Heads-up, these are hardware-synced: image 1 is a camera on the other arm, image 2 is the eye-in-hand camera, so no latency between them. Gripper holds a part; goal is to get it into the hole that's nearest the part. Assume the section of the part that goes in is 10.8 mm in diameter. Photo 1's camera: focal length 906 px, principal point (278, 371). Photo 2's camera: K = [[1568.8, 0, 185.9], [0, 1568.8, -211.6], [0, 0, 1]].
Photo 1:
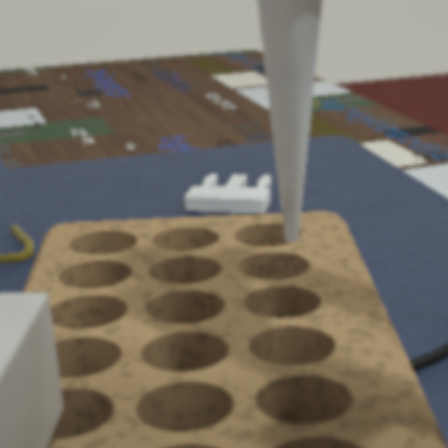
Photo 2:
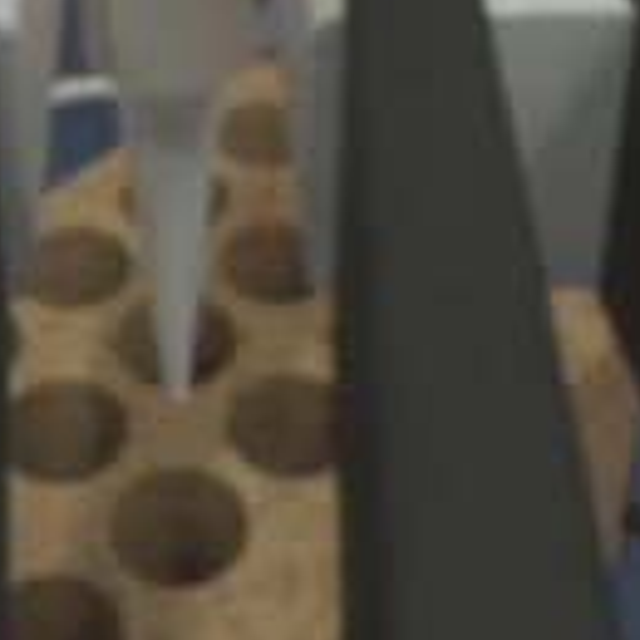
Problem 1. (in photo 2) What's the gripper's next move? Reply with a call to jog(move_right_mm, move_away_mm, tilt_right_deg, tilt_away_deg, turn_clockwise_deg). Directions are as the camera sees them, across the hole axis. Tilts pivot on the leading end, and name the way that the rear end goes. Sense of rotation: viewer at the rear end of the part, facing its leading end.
jog(0.0, 0.1, 0, 0, 0)
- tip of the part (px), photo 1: (291, 239)
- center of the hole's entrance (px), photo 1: (292, 345)
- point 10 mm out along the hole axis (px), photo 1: (291, 293)
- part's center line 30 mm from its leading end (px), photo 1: (290, 50)
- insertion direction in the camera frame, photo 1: [0.02, 0.88, 0.48]
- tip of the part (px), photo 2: (175, 394)
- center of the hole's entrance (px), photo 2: (178, 525)
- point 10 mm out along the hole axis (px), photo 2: (176, 460)
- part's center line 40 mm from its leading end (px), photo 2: (169, 77)
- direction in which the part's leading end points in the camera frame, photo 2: [0.01, 0.90, 0.44]
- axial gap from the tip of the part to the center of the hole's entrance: 19.7 mm
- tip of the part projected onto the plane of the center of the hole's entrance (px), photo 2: (178, 526)
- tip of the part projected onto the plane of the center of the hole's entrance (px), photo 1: (292, 345)
